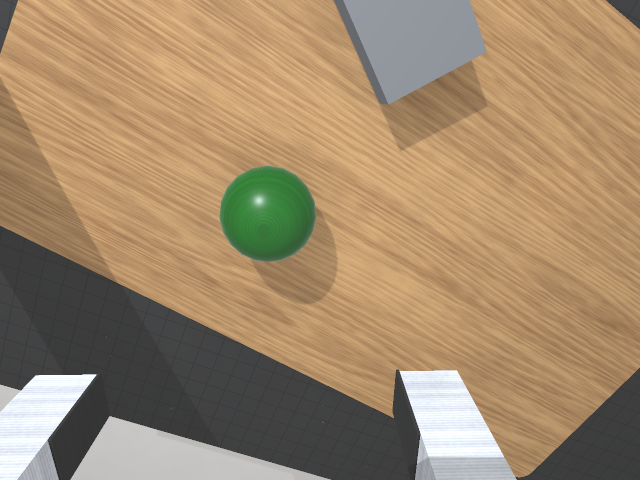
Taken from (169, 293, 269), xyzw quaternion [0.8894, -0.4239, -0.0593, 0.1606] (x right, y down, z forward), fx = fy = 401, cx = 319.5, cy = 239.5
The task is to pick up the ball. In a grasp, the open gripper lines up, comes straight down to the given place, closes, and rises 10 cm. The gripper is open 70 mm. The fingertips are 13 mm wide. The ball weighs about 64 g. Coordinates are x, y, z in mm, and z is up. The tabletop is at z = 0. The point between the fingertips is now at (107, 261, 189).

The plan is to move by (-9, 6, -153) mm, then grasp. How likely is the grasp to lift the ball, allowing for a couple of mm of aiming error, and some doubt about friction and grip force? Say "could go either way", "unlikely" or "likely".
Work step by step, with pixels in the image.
Open fingertips: (209, 221) and (325, 221)
Their height above the table: 35 mm
Way in: clear.
The fingers overlap it by 23 mm from their tips.
Width at the pads: 56 mm
Once gripped, the pads press on it about 10° from head-on.
Weight: about 64 g
Center of mass: (268, 214), 2 mm horizontally from the middle of where it's gripped
The pads can hold that.
Answer: likely
